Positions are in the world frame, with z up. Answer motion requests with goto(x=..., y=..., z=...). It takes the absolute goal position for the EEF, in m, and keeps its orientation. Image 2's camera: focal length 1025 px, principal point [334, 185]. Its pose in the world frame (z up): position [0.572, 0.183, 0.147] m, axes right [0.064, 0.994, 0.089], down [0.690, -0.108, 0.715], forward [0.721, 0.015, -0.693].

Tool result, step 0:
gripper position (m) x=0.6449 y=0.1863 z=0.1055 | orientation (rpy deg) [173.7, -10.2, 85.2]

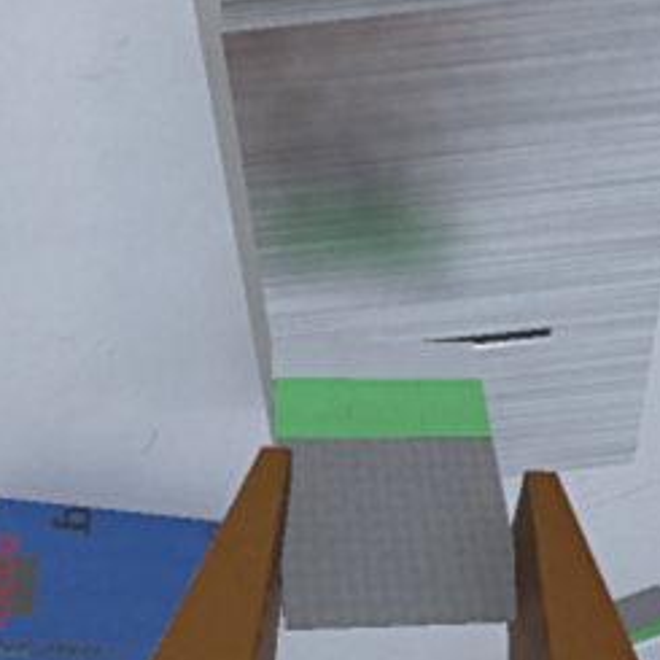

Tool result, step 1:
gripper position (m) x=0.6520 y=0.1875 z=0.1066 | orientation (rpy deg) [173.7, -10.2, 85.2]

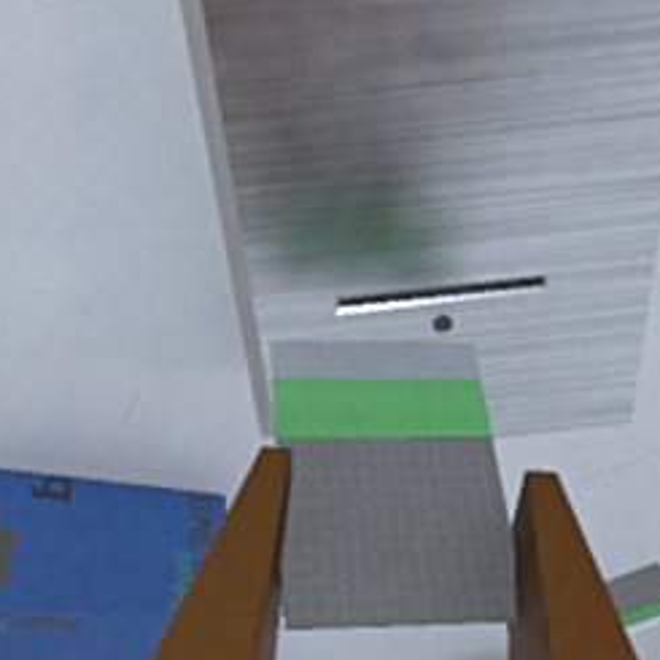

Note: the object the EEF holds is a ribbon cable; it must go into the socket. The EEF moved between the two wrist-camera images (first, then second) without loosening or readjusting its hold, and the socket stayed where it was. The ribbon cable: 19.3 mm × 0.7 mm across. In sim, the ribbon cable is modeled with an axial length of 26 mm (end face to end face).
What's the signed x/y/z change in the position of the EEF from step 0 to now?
x=0.0071 y=0.0012 z=0.0011
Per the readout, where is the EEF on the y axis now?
0.1875 m
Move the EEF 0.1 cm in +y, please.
goto(x=0.6520, y=0.1885, z=0.1066)
